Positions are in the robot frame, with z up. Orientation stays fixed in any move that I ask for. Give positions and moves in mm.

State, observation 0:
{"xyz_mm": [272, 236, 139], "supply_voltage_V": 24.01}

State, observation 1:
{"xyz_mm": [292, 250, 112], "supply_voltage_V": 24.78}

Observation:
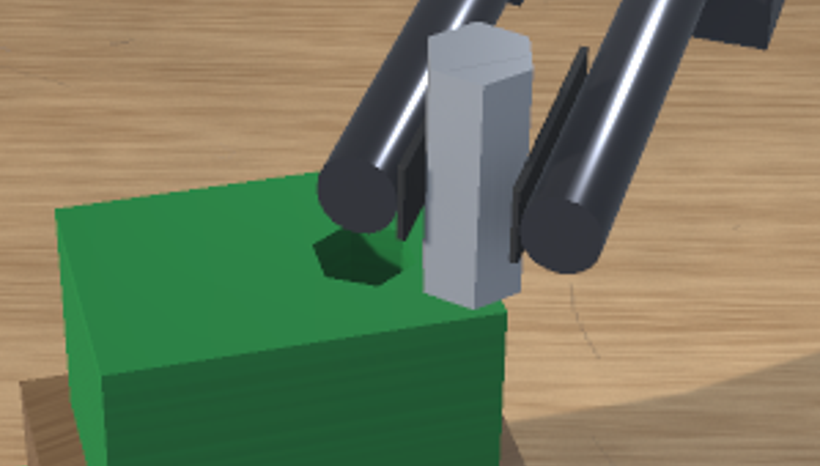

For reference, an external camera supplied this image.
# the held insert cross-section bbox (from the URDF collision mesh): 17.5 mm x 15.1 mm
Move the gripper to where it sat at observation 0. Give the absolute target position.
[272, 236, 139]
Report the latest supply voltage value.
24.78 V
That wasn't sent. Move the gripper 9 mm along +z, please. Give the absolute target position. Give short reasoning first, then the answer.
Now at [292, 250, 112]
Move by [0, 0, 9]
x: 292 + 0 = 292
y: 250 + 0 = 250
z: 112 + 9 = 121
So: [292, 250, 121]
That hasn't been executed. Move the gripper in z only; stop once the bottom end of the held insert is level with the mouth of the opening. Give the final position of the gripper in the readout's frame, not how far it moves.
[292, 250, 104]
